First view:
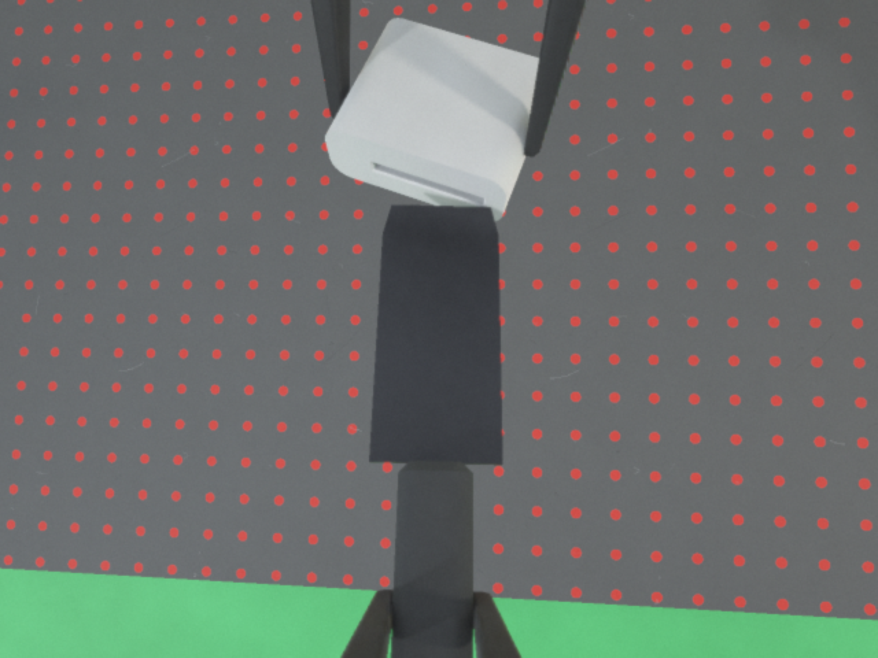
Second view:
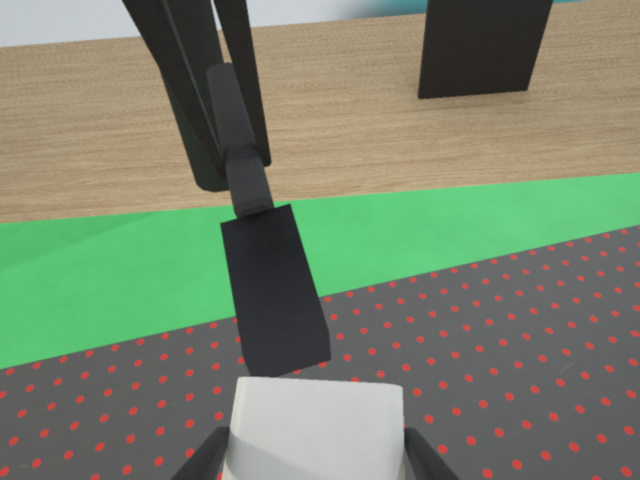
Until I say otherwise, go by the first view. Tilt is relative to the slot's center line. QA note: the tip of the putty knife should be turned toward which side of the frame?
Right
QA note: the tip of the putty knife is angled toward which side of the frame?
Left
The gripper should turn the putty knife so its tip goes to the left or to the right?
So the tip goes to the right.
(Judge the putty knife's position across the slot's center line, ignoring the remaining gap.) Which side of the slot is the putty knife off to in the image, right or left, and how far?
Right, 5.1 mm
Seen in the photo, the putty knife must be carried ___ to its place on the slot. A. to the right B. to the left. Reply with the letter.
B
